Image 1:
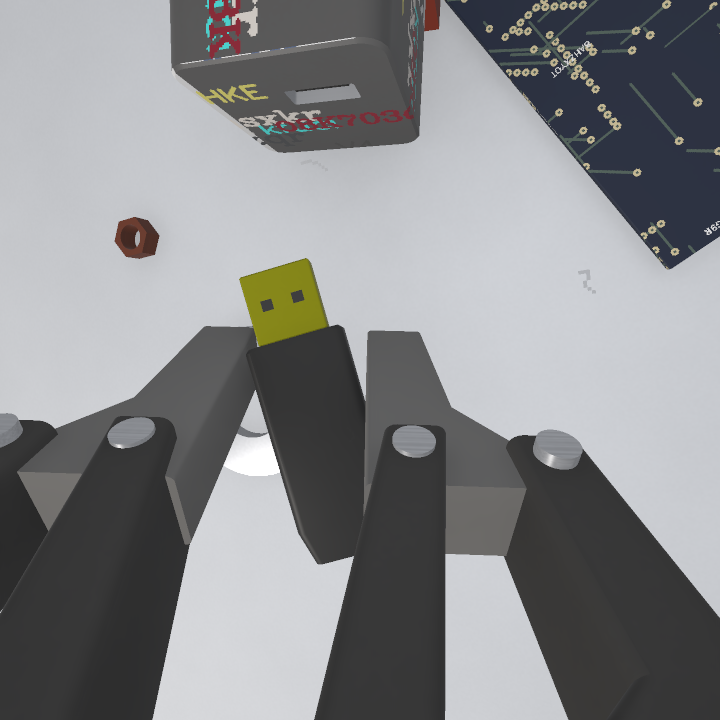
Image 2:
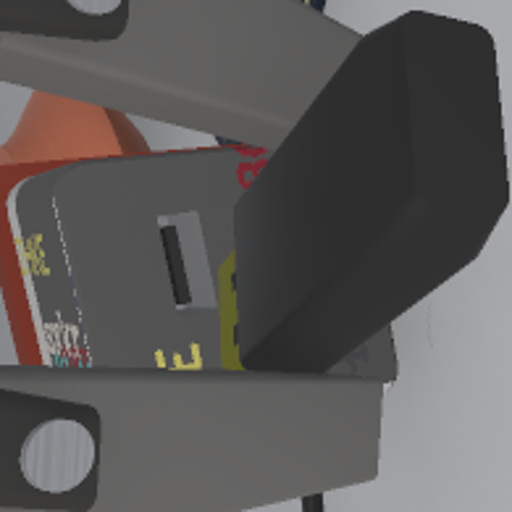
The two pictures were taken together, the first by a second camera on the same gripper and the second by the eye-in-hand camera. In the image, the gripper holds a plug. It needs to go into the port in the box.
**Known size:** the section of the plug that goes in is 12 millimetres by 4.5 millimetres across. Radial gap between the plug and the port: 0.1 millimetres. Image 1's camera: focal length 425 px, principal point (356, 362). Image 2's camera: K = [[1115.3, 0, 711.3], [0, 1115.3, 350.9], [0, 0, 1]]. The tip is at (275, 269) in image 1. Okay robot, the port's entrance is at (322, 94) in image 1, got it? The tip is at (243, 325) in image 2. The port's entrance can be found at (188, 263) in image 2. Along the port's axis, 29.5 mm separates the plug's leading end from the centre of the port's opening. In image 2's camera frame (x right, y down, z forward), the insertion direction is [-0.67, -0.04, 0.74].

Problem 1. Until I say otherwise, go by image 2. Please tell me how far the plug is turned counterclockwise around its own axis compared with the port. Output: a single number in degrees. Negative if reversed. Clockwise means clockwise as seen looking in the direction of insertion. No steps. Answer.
-15.0

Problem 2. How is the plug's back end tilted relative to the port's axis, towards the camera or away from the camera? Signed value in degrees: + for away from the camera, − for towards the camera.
-3.4

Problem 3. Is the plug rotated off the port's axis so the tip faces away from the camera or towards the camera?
away

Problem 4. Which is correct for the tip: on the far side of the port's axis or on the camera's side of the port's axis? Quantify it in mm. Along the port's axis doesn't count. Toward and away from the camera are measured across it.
camera's side, 4 mm

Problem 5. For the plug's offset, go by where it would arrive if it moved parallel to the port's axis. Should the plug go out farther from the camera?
Yes

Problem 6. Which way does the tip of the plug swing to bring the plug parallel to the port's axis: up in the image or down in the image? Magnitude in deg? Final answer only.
up, 18.1°

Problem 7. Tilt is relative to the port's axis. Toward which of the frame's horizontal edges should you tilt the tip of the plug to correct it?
Toward the top edge
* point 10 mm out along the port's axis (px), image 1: (321, 157)
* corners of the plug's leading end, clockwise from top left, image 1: (238, 277), (307, 257), (311, 262), (246, 281)
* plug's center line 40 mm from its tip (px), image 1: (340, 492)
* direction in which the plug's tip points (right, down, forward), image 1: [-0.27, -0.96, -0.04]
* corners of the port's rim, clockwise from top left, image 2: (156, 216), (197, 211), (218, 309), (178, 316)
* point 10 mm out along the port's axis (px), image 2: (216, 262)
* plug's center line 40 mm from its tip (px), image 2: (399, 168)
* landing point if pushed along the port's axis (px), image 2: (153, 319)
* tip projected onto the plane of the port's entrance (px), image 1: (276, 82)
